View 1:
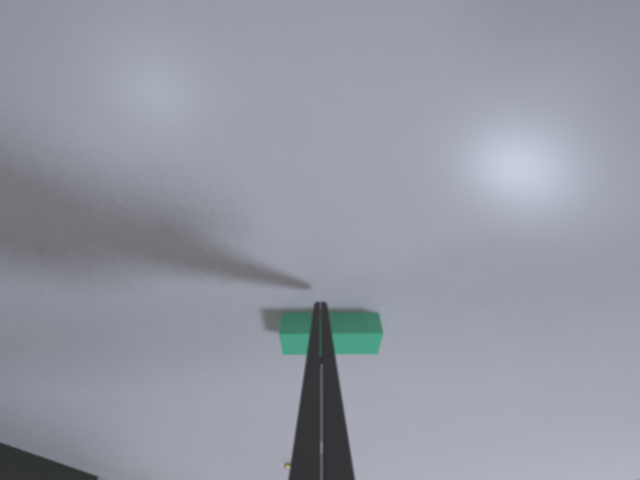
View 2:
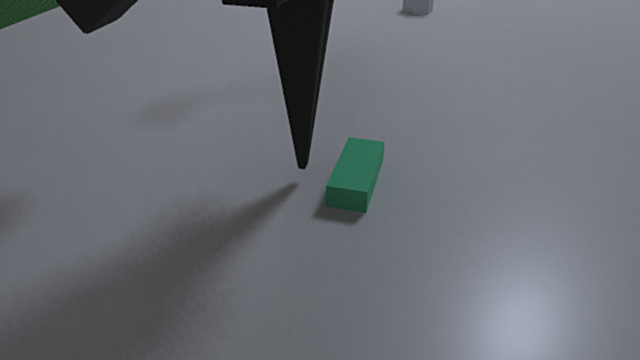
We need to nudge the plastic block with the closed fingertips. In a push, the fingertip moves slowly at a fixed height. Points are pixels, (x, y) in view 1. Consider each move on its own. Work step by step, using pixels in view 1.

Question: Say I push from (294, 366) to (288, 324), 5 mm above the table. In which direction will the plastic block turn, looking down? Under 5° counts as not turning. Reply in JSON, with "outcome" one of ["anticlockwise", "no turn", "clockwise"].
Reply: Center of mass: (330, 333)
Looking along the push, its line passes 25 mm left of the center of mass.
Pushing on the left turns it clockwise.
Answer: {"outcome": "clockwise"}

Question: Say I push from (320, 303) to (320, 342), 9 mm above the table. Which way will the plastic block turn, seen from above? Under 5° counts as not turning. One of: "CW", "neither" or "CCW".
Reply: Center of mass: (330, 333)
Looking along the push, its line passes 6 mm right of the center of mass.
Pushing on the right turns it counterclockwise.
Answer: CCW

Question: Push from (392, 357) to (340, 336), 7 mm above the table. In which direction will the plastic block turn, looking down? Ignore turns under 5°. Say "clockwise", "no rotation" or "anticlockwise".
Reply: Center of mass: (330, 333)
Looking along the push, its line passes 2 mm right of the center of mass.
The fingertip meets that side 54° from head-on, so it slides along it, and the force ends up right of the center of mass.
That turns it counterclockwise.
Answer: anticlockwise

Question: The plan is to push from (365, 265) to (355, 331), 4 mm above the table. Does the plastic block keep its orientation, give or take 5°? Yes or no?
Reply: Center of mass: (330, 333)
Looking along the push, its line passes 16 mm left of the center of mass.
Pushing on the left turns it clockwise.
Answer: No

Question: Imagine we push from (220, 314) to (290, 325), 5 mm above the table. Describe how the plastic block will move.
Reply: Center of mass: (330, 333)
The line of the push goes through the center of mass.
That leaves almost no lever to turn it.
Answer: It slides along with almost no turn.
